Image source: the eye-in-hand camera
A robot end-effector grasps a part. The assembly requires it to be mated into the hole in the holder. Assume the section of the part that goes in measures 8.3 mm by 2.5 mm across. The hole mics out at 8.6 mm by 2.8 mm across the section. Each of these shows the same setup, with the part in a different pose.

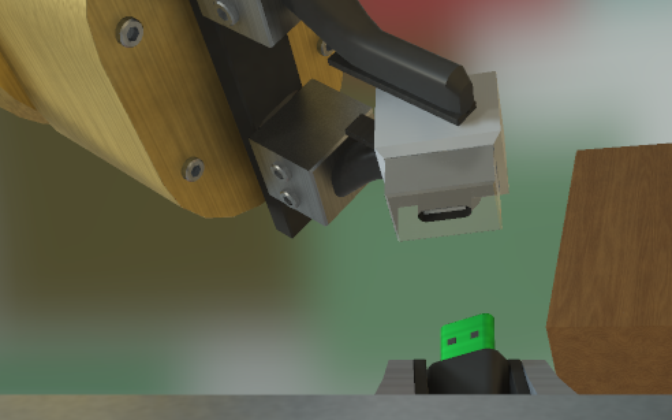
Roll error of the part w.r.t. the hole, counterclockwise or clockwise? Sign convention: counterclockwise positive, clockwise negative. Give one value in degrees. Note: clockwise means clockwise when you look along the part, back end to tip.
20.7

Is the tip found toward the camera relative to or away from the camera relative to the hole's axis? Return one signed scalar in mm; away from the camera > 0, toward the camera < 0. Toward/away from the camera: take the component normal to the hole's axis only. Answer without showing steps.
-1.3

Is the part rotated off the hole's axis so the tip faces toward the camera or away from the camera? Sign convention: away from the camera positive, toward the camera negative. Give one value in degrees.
-1.9

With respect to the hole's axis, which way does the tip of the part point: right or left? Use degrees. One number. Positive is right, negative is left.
1.7

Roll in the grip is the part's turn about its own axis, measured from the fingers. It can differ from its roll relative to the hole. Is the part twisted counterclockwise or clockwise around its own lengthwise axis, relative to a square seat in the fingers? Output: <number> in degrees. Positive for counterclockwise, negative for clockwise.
31.5

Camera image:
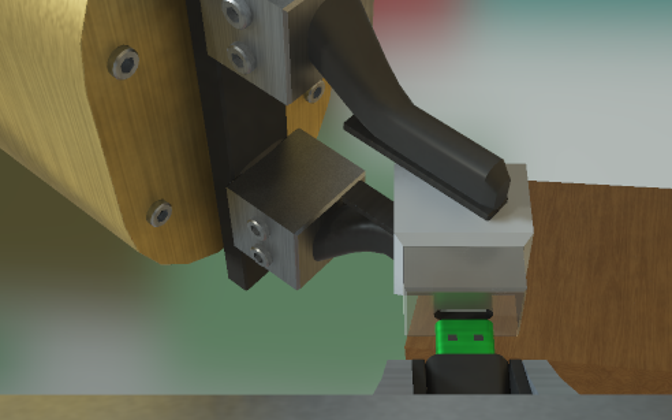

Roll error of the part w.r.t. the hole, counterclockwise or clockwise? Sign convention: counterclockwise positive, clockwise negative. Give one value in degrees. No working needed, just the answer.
0.0

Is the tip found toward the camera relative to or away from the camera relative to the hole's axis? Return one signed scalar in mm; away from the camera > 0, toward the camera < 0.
0.0

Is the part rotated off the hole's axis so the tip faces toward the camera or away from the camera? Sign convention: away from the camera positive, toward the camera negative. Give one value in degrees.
0.0

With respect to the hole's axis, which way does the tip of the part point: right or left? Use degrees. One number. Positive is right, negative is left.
0.0

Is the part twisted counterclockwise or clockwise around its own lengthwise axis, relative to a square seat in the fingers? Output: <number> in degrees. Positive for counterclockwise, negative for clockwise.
0.0

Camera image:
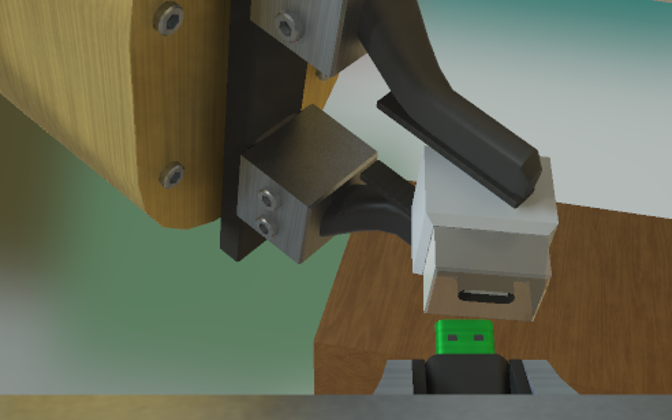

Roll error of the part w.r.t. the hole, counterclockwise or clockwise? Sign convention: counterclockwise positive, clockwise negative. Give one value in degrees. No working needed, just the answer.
7.2

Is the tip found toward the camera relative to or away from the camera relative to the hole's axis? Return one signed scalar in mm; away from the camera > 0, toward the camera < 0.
-2.4

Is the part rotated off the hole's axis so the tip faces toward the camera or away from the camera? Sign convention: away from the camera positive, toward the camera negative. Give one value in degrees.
-0.1

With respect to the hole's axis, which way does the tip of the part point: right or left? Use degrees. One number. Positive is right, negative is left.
0.0

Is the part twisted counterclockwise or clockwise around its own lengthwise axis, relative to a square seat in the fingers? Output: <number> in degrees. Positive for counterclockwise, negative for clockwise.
0.0

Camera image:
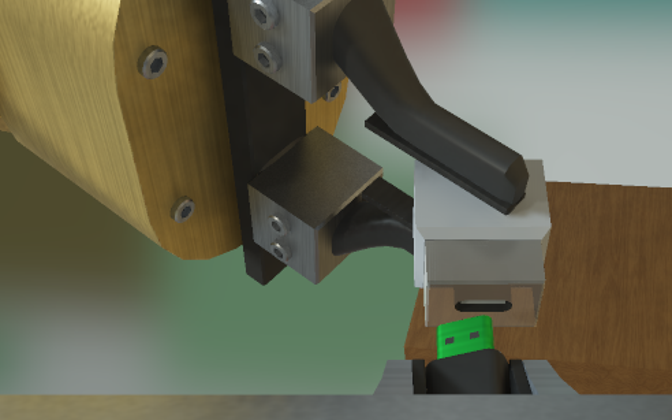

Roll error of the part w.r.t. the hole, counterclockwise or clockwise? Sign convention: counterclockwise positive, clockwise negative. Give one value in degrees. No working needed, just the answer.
21.7

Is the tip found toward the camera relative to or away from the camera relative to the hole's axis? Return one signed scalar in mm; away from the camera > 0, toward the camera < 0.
-3.0

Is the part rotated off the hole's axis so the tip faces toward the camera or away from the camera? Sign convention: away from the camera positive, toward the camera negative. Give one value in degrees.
0.0

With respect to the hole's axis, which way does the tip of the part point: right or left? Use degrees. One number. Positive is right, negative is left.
0.2

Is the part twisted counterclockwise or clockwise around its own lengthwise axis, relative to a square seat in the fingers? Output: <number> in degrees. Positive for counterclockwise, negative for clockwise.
21.7

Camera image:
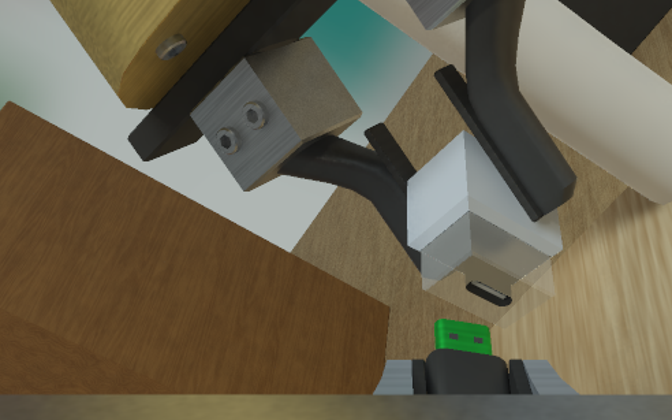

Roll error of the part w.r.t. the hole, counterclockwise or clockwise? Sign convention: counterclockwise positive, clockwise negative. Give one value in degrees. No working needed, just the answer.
23.5

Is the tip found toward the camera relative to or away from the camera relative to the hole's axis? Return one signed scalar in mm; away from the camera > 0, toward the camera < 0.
-3.8

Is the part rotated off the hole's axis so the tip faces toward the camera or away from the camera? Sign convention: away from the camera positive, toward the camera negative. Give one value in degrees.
5.3

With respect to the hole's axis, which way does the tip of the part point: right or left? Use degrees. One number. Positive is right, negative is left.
-1.4

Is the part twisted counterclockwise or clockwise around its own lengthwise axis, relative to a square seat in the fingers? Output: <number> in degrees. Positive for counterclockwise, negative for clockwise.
-14.4
